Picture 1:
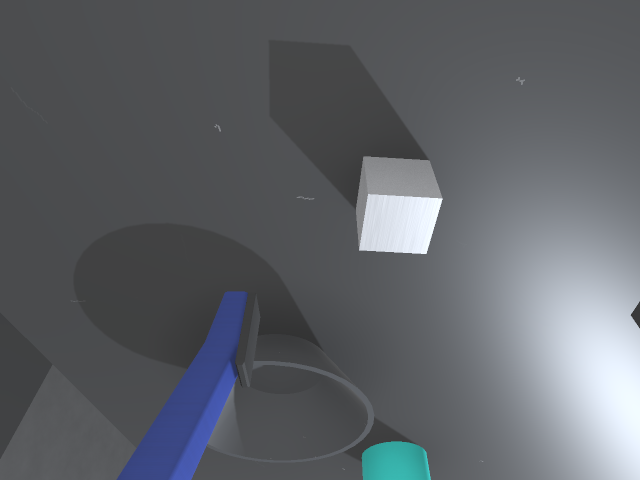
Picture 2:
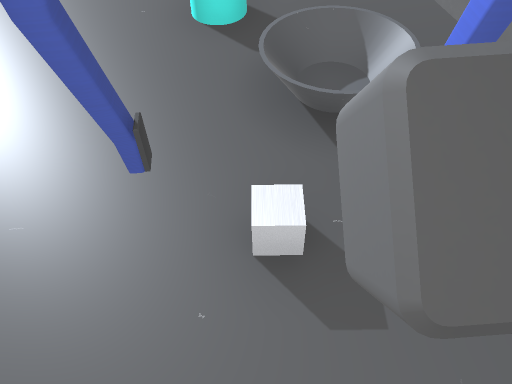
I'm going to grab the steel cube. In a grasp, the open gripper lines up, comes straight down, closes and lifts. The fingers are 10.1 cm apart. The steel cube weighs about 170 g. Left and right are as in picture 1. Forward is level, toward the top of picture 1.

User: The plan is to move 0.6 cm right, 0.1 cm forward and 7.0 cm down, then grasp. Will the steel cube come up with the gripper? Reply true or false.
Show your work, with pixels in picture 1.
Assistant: Open fingertips: (294, 167) and (556, 162)
Their height above the table: 1.4 cm
Way in: clear.
The fingers overlap it by 1.4 cm from their tips.
They only catch its edge, so the first finger pushes it aside.
Answer: false
